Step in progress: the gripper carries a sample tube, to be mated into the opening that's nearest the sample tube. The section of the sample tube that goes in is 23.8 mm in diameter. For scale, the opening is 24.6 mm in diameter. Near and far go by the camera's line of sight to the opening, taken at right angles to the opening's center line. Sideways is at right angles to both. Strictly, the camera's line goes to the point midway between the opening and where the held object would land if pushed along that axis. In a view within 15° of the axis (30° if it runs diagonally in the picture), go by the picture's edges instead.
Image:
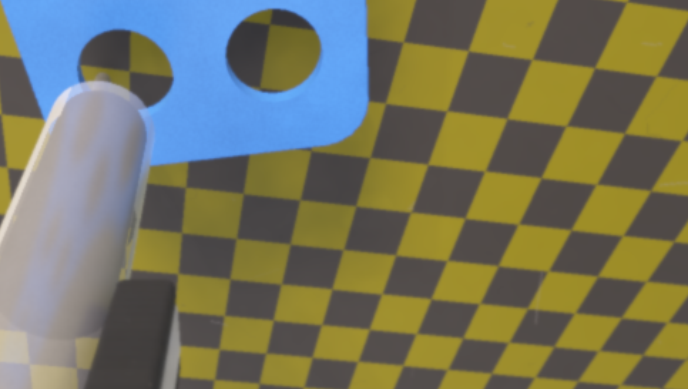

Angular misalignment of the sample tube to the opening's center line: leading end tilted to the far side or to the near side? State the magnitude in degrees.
far side, 2°
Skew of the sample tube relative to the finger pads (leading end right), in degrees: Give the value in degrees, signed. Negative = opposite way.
-1
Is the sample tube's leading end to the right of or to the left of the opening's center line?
left
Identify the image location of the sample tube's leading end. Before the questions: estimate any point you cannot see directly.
(103, 128)
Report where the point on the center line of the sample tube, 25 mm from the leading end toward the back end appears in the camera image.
(85, 186)
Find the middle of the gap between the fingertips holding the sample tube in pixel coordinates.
(46, 327)
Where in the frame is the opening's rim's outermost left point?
(78, 59)
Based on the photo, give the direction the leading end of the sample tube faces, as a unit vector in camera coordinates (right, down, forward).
[-0.02, -0.65, 0.76]
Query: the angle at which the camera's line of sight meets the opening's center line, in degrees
27°
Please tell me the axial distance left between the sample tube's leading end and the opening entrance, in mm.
26.4 mm
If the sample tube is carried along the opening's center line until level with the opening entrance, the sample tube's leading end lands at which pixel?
(118, 76)
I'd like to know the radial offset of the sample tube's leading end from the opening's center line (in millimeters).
1.8 mm
